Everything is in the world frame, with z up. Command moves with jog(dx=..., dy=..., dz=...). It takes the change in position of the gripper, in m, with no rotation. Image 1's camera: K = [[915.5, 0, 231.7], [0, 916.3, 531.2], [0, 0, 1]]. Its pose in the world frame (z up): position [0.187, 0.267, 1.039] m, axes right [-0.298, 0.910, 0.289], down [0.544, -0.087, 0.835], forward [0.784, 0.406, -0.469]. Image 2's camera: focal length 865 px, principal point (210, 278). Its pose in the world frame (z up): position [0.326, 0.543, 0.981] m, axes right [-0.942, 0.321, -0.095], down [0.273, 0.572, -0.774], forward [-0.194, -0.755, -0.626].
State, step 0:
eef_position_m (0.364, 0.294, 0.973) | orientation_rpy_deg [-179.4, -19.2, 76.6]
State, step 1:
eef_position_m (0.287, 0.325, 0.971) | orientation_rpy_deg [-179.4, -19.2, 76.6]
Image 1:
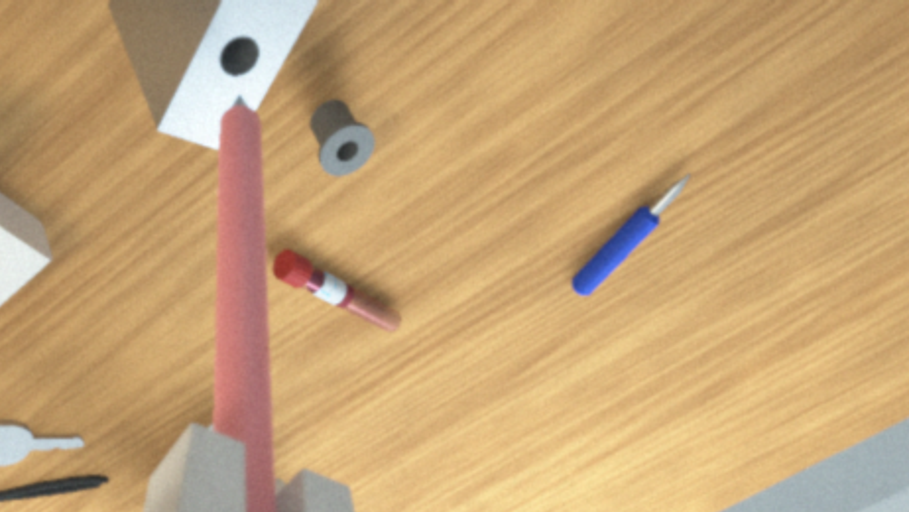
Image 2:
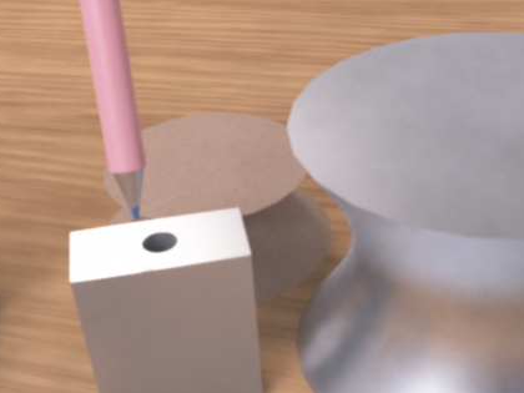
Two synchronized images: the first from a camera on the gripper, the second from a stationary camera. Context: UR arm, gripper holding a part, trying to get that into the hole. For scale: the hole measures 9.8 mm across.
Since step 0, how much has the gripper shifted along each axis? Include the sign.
(-0.077, 0.031, -0.002)

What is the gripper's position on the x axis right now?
0.287 m

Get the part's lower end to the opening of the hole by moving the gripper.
jog(dx=-0.005, dy=0.001, dz=-0.008)
